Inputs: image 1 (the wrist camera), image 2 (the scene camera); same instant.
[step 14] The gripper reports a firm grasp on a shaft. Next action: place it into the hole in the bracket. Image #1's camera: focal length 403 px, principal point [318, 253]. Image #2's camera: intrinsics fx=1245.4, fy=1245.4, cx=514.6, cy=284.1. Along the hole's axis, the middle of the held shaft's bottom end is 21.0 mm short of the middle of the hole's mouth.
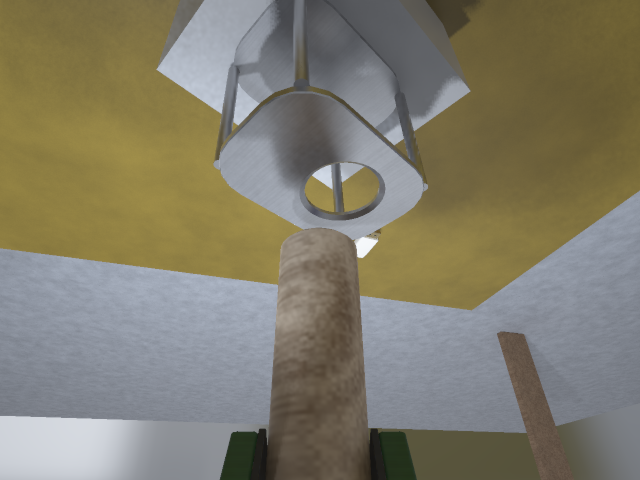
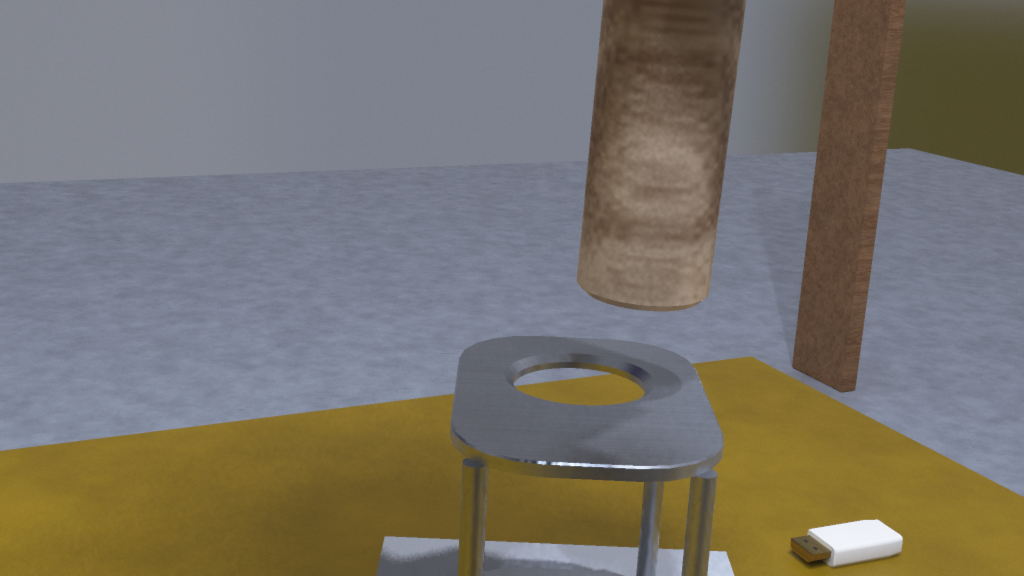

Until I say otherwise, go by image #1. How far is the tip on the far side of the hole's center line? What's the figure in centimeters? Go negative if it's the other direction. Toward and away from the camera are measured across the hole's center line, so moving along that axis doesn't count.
0.6
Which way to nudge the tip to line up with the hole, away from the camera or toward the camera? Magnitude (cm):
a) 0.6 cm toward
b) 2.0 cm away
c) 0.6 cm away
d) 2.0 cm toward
a
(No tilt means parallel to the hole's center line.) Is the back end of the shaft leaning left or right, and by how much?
Left, 2°
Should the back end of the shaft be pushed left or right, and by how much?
Right, 2°
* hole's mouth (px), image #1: [342, 193]
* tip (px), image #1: [318, 248]
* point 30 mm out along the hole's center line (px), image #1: [348, 257]
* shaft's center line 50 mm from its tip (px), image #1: [318, 381]
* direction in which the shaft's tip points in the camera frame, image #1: [0.00, -0.83, 0.56]
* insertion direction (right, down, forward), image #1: [-0.03, -0.83, 0.56]
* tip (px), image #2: [641, 292]
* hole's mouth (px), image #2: [579, 377]
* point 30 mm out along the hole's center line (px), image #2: [588, 247]
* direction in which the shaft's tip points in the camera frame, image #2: [-0.08, 0.95, 0.29]
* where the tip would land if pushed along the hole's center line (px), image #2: [634, 383]
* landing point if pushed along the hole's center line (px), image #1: [316, 206]
